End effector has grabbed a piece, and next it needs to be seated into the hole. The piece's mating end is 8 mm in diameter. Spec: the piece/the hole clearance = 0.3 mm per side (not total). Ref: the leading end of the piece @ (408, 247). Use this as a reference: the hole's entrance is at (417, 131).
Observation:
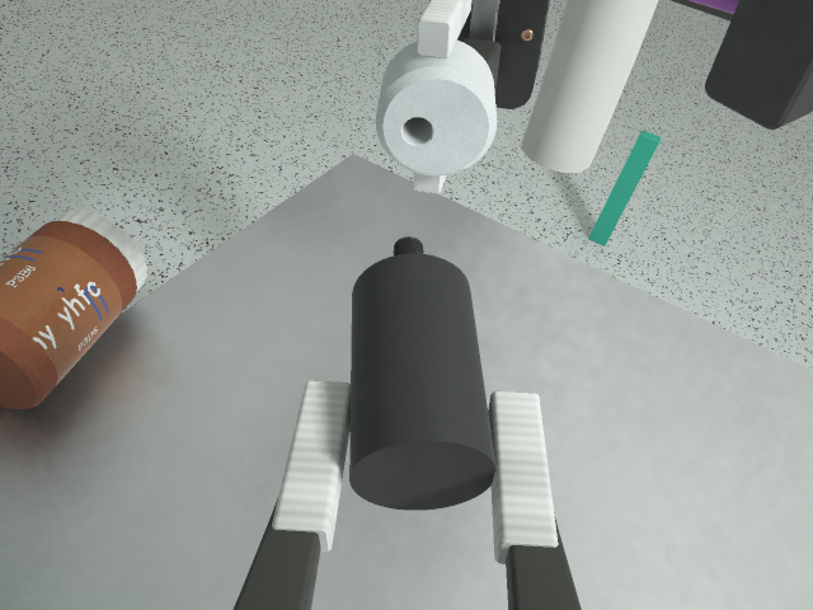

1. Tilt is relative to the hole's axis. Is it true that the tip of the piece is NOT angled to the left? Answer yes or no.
no
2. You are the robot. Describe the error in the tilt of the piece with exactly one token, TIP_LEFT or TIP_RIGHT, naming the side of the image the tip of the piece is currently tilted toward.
TIP_LEFT
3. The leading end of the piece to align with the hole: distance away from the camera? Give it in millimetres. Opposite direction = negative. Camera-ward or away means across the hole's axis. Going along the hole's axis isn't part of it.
-13
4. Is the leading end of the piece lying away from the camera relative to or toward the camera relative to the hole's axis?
Away
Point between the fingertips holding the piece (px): (420, 398)
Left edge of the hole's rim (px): (402, 130)
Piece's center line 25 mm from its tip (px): (412, 318)
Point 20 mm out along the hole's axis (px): (413, 172)
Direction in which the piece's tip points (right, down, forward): [-0.04, -0.73, 0.68]
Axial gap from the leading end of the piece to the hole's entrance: 35 mm
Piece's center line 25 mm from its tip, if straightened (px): (402, 318)
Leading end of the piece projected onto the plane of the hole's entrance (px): (414, 170)
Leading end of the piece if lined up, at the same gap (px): (410, 206)
